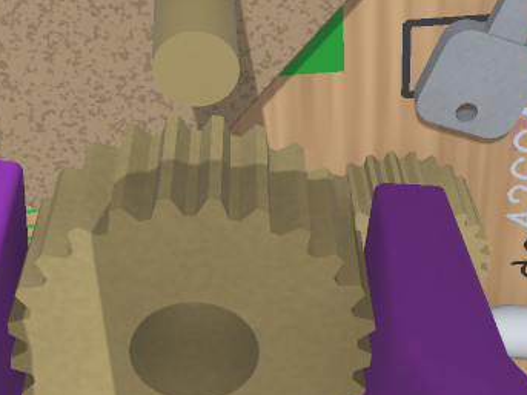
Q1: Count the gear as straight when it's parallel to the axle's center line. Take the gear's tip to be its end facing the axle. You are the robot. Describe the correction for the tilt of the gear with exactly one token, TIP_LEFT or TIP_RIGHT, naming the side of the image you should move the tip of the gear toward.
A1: TIP_LEFT
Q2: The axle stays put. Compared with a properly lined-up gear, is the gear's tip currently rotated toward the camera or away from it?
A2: The tip is rotated 6° away from the camera.
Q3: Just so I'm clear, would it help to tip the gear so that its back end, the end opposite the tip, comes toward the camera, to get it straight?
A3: No
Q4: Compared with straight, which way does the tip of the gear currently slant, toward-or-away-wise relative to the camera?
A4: Away from the camera
